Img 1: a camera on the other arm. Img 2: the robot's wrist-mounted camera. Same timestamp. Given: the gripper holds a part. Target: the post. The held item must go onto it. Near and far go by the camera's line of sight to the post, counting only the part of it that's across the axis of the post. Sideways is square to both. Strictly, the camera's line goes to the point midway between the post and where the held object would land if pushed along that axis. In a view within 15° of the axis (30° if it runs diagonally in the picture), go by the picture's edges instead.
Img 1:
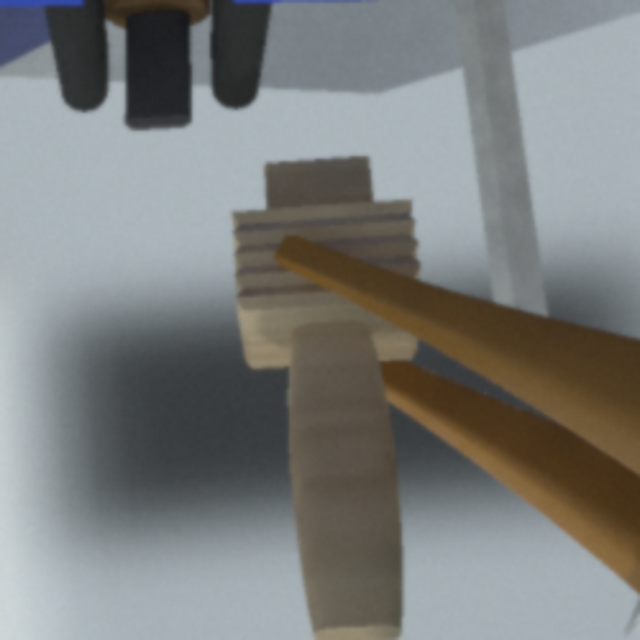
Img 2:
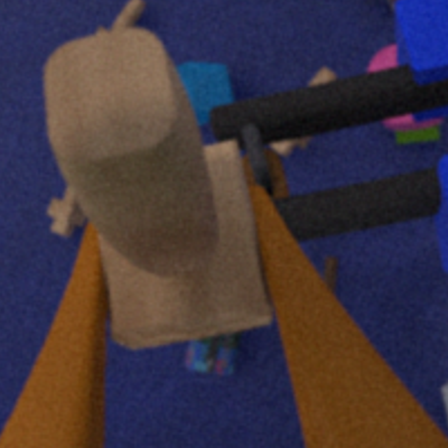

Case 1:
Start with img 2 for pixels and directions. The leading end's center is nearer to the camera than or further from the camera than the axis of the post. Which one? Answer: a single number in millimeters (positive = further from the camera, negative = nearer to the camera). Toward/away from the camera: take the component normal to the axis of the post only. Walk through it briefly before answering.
Img 2: leading end at (195, 274), post at (253, 145)
Img 1: leading end at (316, 174), post at (158, 126)
Let g be the gap along the axis, d the offset away from img 2's camera, and s the offset to the right in img 2
s ≈ -20.3 mm
In img 2 it looks -19.1 mm out along the axis: 0.41 g + 0.89 d + 0.19 s = -19.1
In img 1 it looks 7.3 mm out along the axis: 0.89 g + 0.17 d - 0.43 s = 7.3
Solving: g = 1.8 mm, d = -18.0 mm
Answer: -18.0
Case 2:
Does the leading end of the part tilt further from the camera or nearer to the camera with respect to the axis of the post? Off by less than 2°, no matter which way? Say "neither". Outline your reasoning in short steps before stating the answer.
If it were straight, the part would be seen about 16° from end-on
It's seen about 13° from end-on
Its rear end leans 16 - 13 = 3° nearer to the camera, so its leading end points further from the camera
Answer: further
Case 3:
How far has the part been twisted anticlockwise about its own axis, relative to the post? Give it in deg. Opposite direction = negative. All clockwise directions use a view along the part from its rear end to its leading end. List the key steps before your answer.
Across its leading end, its midline runs from (169, 279) to (220, 269)
Matched to the post, that would run from (169, 279) to (220, 269)
So it's rolled about 0°
Answer: 0
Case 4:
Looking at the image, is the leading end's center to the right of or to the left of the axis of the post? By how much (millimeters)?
20.3 mm left
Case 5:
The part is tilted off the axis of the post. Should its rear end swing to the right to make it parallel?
no
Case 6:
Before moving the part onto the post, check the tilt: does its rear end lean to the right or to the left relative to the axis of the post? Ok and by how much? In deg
5° right
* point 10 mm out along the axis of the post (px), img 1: (158, 190)
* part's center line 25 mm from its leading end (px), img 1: (330, 325)
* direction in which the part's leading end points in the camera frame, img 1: [-0.02, -0.84, 0.54]
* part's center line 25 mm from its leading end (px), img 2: (177, 238)
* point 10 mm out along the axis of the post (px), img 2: (247, 122)
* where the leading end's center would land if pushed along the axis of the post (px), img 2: (197, 276)
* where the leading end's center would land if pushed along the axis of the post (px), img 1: (315, 163)
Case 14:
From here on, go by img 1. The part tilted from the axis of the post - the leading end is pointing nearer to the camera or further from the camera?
further
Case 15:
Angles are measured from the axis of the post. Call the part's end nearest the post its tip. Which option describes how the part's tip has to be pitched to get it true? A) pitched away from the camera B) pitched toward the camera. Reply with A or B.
B
